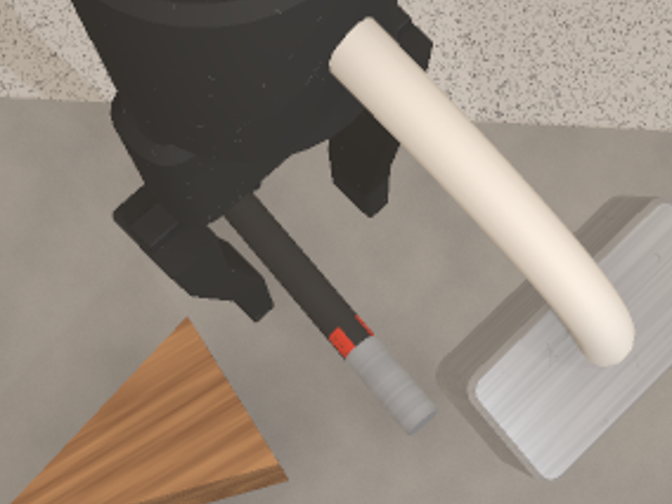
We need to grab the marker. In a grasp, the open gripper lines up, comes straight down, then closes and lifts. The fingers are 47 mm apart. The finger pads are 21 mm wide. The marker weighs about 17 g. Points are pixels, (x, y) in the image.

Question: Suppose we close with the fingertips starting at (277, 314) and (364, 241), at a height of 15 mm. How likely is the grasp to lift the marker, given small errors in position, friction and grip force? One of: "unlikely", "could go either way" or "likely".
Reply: unlikely
